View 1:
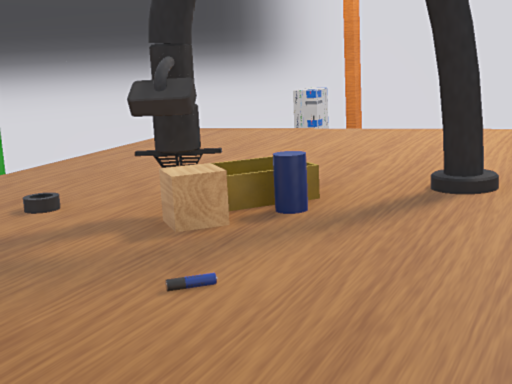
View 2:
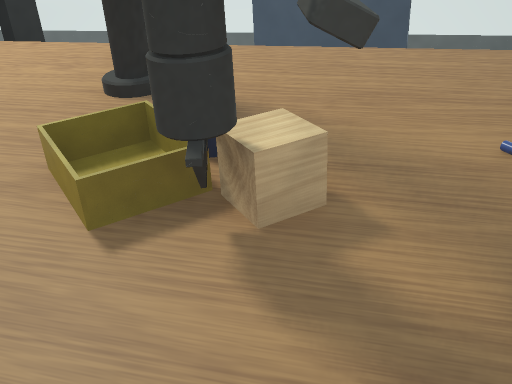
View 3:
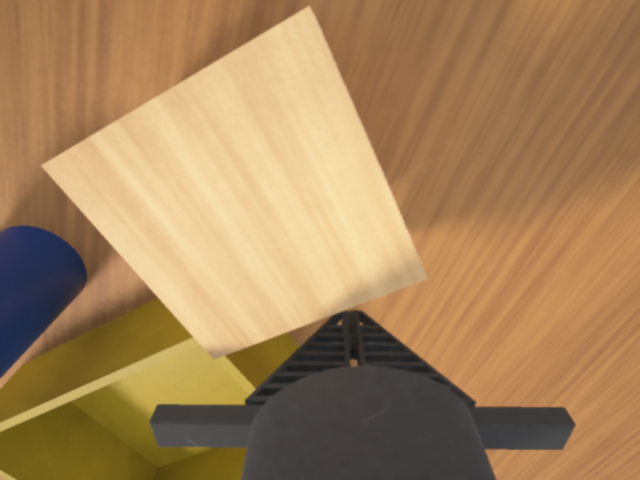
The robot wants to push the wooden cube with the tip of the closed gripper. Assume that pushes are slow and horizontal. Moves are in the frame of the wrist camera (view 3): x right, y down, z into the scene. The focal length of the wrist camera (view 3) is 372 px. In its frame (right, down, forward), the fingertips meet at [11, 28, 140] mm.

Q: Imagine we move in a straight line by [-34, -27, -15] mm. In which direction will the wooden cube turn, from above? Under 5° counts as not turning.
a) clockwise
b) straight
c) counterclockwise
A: a

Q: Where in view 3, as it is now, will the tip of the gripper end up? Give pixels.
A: [250, 242]

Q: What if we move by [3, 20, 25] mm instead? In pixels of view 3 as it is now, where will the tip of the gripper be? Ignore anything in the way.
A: [352, 347]

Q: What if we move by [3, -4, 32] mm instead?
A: [351, 291]

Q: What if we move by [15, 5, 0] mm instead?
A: [389, 327]

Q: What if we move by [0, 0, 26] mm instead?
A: [344, 303]

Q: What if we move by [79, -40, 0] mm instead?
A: [559, 208]

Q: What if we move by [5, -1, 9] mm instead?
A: [360, 308]
